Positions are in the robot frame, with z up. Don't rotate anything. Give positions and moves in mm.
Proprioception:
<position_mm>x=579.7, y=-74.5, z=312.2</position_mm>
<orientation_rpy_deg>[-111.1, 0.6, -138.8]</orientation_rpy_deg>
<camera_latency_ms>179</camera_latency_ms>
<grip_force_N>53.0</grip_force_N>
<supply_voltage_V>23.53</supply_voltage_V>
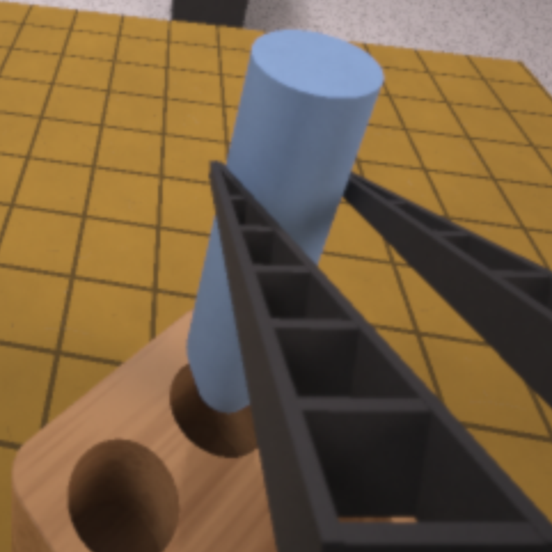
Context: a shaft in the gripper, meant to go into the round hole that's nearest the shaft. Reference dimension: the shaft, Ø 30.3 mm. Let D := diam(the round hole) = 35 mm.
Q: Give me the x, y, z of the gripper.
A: x=579.7, y=-74.5, z=312.2

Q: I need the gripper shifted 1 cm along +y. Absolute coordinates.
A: x=579.7, y=-64.5, z=312.2
